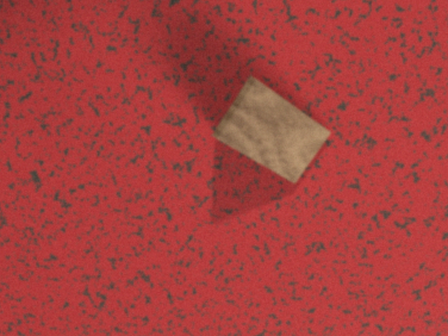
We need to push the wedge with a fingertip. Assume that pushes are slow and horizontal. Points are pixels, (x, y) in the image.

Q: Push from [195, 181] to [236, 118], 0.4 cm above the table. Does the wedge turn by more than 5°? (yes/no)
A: yes
